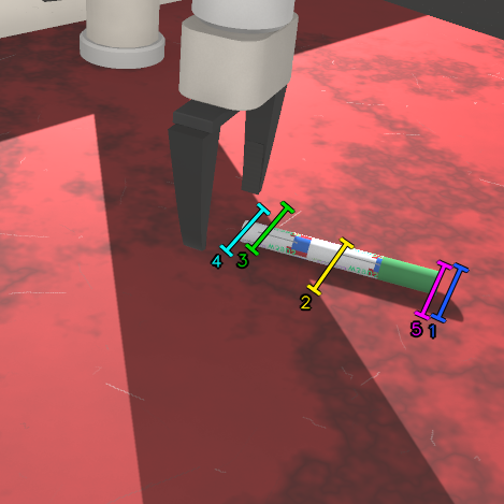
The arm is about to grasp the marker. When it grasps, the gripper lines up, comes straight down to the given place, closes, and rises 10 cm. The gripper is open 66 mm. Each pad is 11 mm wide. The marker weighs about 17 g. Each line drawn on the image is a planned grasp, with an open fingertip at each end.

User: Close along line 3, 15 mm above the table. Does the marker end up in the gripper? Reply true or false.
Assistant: false
